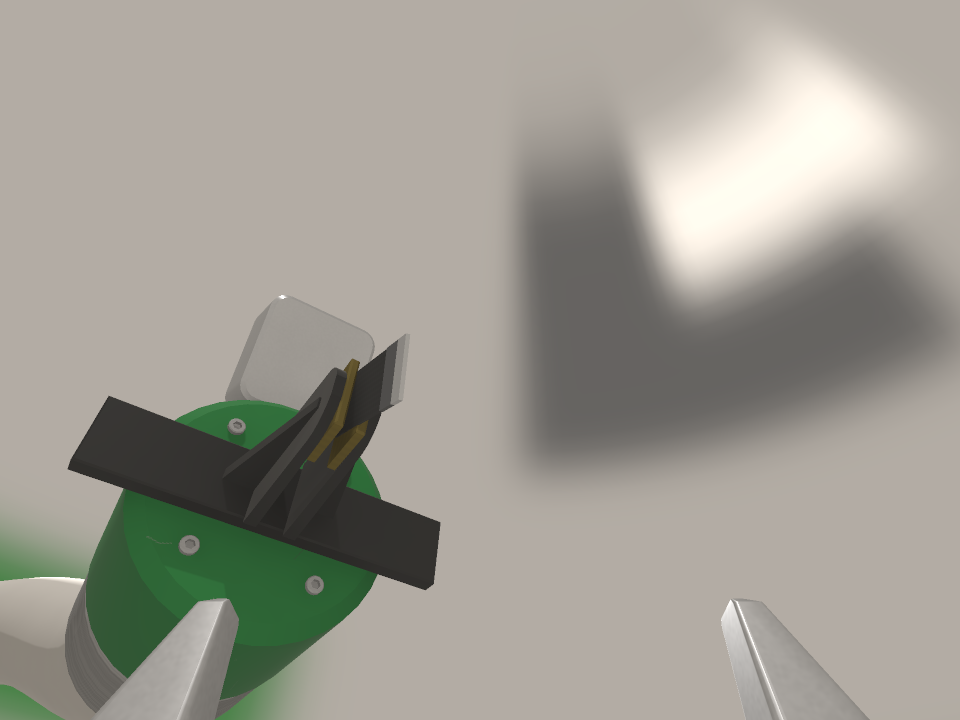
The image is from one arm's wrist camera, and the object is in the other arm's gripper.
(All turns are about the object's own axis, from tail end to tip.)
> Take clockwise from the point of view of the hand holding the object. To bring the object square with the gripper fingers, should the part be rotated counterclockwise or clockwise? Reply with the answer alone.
counterclockwise

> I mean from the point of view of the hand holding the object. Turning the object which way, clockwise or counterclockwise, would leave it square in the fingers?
counterclockwise

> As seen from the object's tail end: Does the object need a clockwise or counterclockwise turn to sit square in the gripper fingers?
counterclockwise
